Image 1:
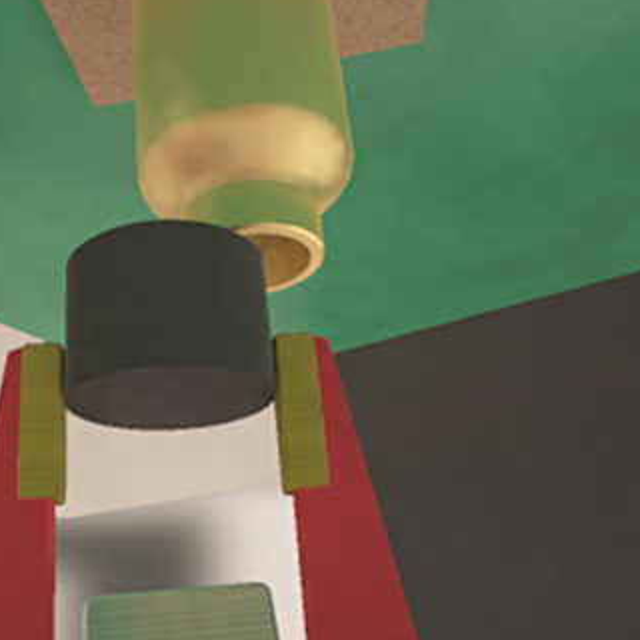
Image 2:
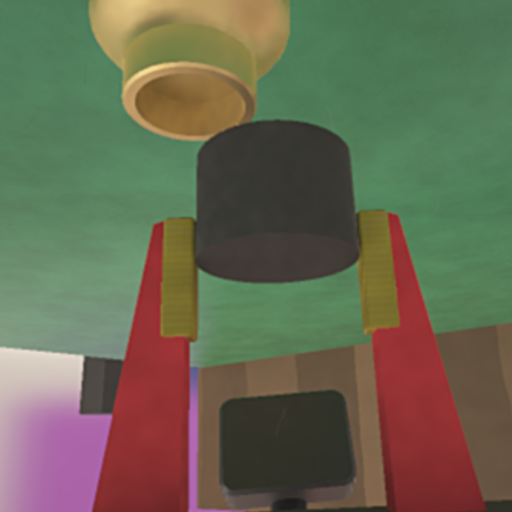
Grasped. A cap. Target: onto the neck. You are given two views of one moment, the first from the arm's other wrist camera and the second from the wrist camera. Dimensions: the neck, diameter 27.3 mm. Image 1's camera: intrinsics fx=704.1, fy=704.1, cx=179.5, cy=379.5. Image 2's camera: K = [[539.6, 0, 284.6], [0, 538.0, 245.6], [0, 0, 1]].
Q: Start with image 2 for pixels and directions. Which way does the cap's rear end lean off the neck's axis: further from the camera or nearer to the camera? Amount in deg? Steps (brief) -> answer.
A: If it were straight, the cap would be seen about 62° from end-on
It's seen about 62° from end-on
Its rear end leans 62 - 62 = 0°
So: 0°
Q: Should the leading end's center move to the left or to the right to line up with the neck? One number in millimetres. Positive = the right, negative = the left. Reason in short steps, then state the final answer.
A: Leading end at [273, 160], neck at [191, 107]
Gap along the axis ≈ 7.0 mm
Pushed straight on, it lands at [272, 133]
Its miss has a component of 81.1 px to the right
Scale that way ≈ 4.66 px/mm
Offset = 81.1 / 4.66 = 17.4 mm
So: -17.4
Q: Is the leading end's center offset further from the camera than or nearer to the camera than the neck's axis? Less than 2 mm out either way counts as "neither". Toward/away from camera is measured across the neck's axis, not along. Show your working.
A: Image 2: leading end at [273, 160], neck at [191, 107]
Image 1: leading end at [165, 272], neck at [252, 264]
Let g be the gap along the axis, d the offset away from image 2's camera, and s the offset to the right in image 2
s ≈ 17.4 mm
In image 2 it looks 10.4 mm out along the axis: 0.83 g + 0.55 d - 0.05 s = 10.4
In image 1 it looks -0.2 mm out along the axis: 0.88 g - 0.46 d - 0.1 s = -0.2
Solving: g = 7.0 mm, d = 10.0 mm
So: further
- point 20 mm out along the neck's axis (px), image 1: [260, 362]
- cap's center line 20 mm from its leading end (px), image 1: [169, 382]
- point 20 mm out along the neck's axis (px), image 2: [189, 196]
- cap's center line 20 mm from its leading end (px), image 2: [277, 245]
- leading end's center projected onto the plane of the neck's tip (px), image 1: [163, 236]
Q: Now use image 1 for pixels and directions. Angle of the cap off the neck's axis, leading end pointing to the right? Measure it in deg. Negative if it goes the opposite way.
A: 0
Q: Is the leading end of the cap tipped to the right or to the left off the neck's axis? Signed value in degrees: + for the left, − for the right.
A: 0
